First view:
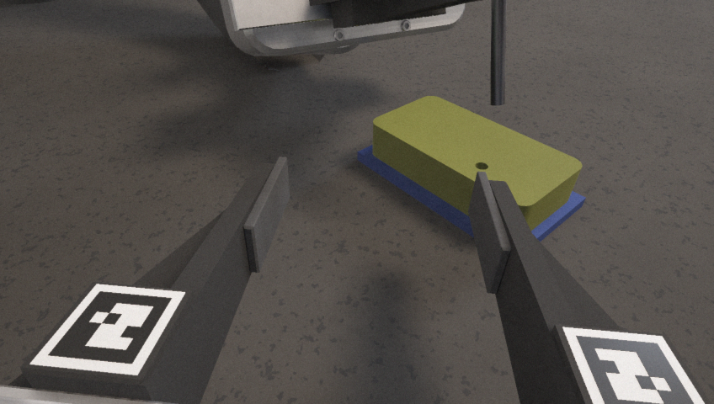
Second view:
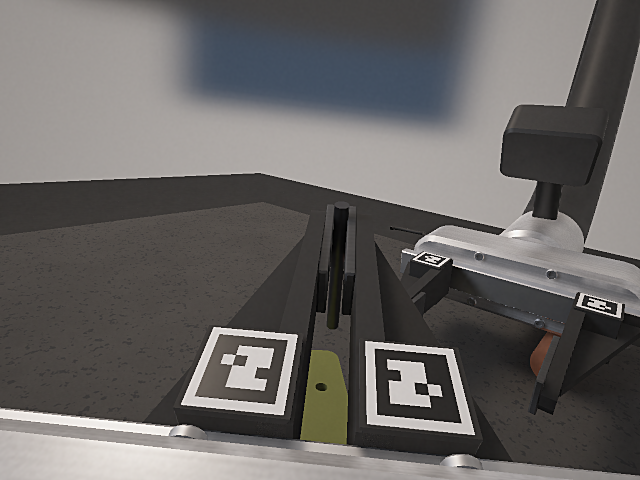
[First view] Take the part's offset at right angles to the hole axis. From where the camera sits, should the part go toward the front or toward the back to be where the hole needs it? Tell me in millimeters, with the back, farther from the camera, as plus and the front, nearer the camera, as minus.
+1.8 mm
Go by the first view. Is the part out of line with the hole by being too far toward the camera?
Yes
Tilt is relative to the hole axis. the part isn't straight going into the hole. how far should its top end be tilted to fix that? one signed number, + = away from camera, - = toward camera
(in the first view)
-14°
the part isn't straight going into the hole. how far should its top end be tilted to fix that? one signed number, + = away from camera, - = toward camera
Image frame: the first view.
-14°
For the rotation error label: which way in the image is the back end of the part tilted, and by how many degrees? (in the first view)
Left, 11°
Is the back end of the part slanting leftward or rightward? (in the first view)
It slants leftward.
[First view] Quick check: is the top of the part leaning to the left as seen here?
Yes.
